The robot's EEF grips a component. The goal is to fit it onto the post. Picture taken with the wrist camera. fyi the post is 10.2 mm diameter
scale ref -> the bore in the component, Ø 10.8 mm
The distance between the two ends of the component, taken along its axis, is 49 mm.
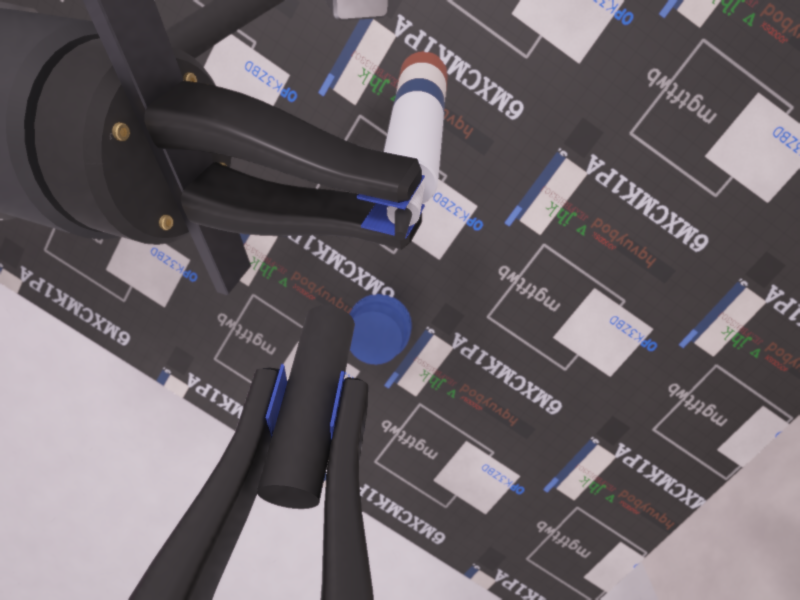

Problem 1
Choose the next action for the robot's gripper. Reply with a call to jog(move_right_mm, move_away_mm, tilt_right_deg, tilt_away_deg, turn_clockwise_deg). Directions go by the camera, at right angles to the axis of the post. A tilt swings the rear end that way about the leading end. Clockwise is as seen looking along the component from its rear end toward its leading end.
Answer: jog(14.2, -20.3, 0, 0, 0)
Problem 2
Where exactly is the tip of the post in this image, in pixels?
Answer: (400, 236)
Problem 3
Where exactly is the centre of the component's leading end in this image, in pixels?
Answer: (330, 320)
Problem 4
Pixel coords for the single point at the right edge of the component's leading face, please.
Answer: (354, 325)
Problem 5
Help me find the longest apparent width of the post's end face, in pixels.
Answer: 11 px
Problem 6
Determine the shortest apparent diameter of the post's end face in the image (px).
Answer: 8 px
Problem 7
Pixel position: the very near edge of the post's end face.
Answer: (401, 231)
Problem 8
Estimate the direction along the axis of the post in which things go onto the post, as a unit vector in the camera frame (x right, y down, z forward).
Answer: [0.10, -0.75, 0.65]
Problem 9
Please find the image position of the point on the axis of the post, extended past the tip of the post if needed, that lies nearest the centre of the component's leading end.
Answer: (393, 282)
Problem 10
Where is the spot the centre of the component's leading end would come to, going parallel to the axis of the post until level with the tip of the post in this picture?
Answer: (341, 275)
